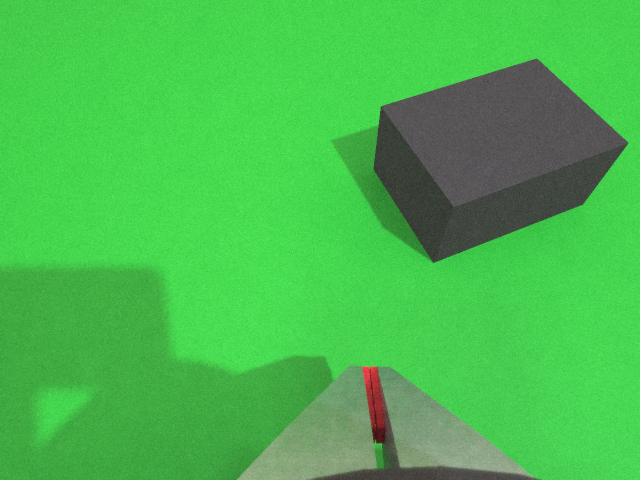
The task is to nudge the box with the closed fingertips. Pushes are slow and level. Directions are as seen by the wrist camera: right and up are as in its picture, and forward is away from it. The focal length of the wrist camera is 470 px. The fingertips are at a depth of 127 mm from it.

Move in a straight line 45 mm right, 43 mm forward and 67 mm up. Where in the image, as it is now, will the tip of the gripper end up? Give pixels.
(481, 154)

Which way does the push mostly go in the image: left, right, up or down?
up

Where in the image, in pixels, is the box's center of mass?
(486, 157)

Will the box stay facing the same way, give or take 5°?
Yes.

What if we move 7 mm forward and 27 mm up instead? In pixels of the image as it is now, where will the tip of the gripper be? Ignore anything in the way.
(366, 271)
